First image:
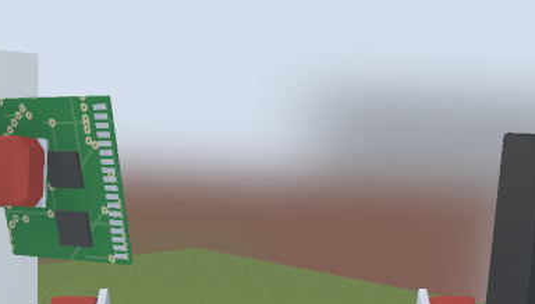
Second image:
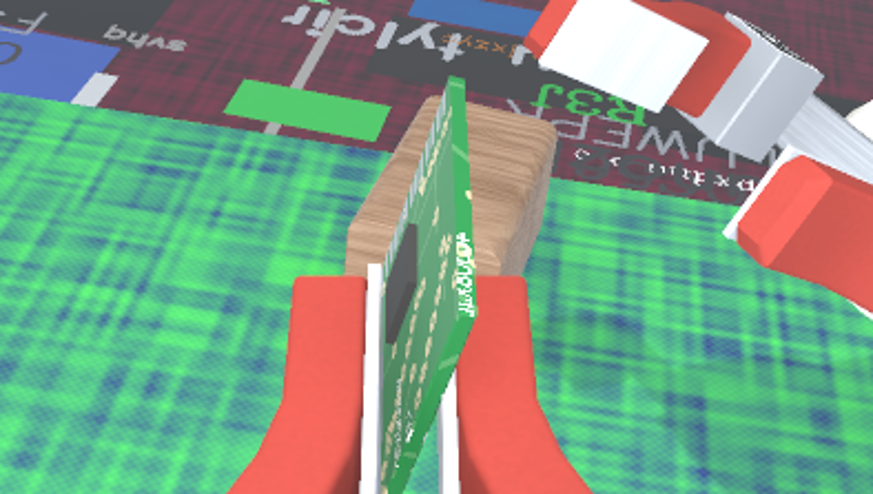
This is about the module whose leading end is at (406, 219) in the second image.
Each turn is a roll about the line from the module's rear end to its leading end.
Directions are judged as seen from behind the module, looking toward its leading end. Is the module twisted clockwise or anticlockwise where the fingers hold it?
clockwise
